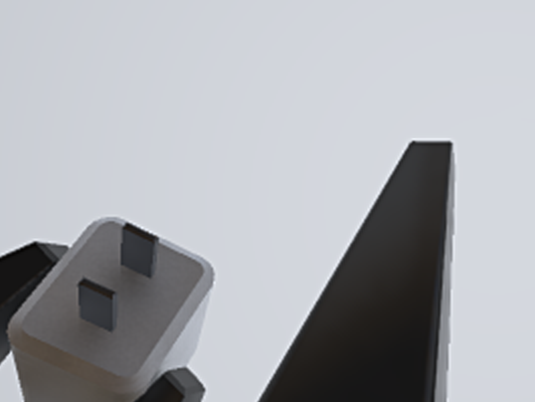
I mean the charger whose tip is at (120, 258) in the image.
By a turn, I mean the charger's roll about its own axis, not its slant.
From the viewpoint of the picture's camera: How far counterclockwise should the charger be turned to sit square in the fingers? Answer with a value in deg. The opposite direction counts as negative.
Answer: -21
